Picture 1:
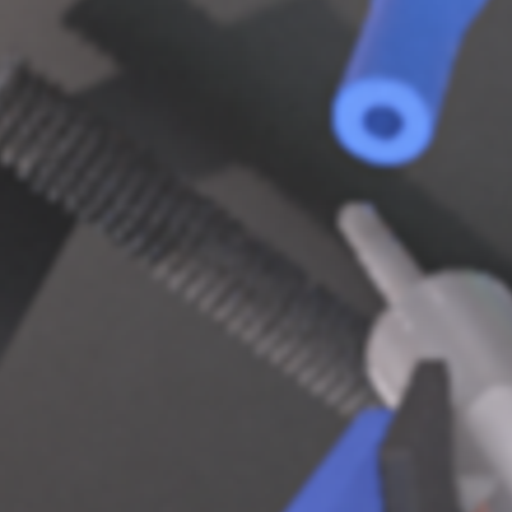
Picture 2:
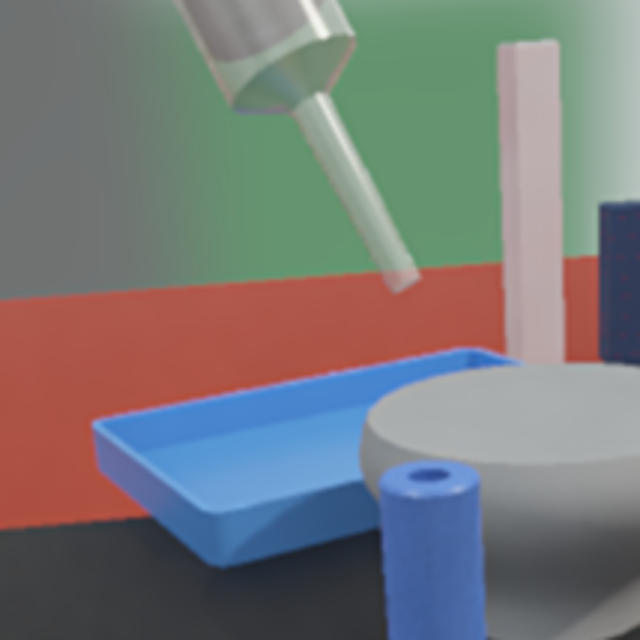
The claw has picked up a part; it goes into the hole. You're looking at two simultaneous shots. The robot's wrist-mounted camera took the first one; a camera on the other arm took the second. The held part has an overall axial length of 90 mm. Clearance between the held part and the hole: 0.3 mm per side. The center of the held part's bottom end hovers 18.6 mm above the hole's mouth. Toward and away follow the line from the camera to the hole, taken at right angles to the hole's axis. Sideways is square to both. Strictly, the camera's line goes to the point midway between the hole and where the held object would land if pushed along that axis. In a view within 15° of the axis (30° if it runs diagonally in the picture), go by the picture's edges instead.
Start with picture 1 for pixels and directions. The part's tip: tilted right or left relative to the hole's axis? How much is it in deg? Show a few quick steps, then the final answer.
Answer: Tip at (355, 218)
30 mm back along its center line: (484, 396)
If it were straight, that would be at (284, 433)
The difference has a component of 178.3 px right
At about 13.06 px/mm, that's 178.3 / 13.06 = 13.7 mm
Its rear end leans asin(13.7 / 30) = 27° that way, so its tip points left
Answer: 27 degrees left
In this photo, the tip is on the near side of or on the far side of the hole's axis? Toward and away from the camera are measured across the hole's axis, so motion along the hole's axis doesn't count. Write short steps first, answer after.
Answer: Picture 1: tip at (355, 218), hole at (383, 122)
Picture 2: tip at (405, 285), hole at (428, 475)
Let g be the gap along the axis, d the offset away from picture 1's camera, and s the offset to the right in picture 1
s ≈ 0.4 mm
In picture 1 it looks 9.0 mm out along the axis: 0.53 g + 0.85 d = 9.0
In picture 2 it looks 17.5 mm out along the axis: 0.95 g + 0.19 d + 0.27 s = 17.5
Solving: g = 18.5 mm, d = -0.9 mm
Answer: Near side
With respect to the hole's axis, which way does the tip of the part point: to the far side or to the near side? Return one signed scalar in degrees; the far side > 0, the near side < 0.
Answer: 13
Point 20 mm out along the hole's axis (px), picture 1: (345, 234)
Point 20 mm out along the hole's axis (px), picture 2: (417, 269)
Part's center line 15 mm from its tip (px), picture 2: (328, 139)
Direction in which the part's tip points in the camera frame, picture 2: [0.47, 0.88, 0.04]
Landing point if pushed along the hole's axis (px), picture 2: (416, 477)
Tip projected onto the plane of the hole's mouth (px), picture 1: (390, 114)
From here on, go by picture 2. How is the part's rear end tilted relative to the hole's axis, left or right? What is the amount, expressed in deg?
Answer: 25 degrees left
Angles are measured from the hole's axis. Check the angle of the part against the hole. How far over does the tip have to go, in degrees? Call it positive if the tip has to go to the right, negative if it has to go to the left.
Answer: -25°
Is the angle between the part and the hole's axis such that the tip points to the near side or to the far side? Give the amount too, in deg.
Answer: 17 degrees to the near side
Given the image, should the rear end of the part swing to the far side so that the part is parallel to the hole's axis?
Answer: No
